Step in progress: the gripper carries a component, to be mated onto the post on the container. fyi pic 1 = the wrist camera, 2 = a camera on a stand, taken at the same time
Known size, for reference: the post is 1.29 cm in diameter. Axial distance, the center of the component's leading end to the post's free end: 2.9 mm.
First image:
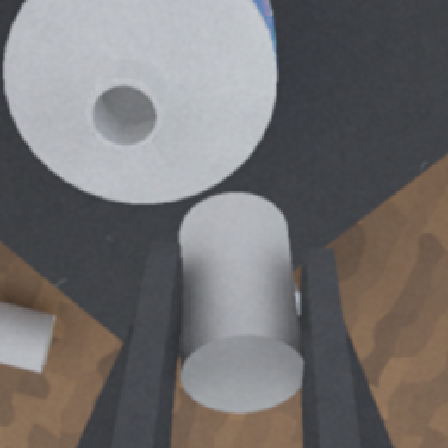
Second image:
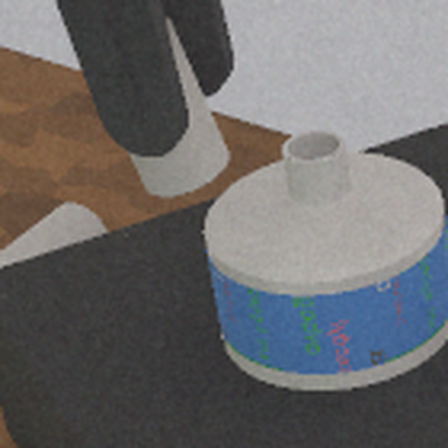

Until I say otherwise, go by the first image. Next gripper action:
Swing the component's tail end 6 degrees left and 11 degrees toward the camera, pivoting on its leading end. Move the component 21.4 mm left and 16.1 mm toward the camera. Then slide it straight on.
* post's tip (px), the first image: (124, 116)
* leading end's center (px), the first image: (233, 232)
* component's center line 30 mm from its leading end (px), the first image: (243, 373)
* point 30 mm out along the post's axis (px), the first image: (92, 202)
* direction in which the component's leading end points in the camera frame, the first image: [-0.09, -0.71, 0.70]
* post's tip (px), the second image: (313, 146)
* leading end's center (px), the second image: (187, 171)
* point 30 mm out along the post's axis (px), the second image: (293, 11)
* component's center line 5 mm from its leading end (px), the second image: (177, 150)
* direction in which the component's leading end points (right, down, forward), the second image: [0.30, 0.72, 0.63]
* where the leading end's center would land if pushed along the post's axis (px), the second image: (189, 183)
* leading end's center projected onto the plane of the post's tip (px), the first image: (234, 224)
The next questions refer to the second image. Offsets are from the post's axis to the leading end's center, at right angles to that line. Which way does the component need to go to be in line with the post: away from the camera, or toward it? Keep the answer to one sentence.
It needs to go away from the camera.
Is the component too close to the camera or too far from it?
Too close
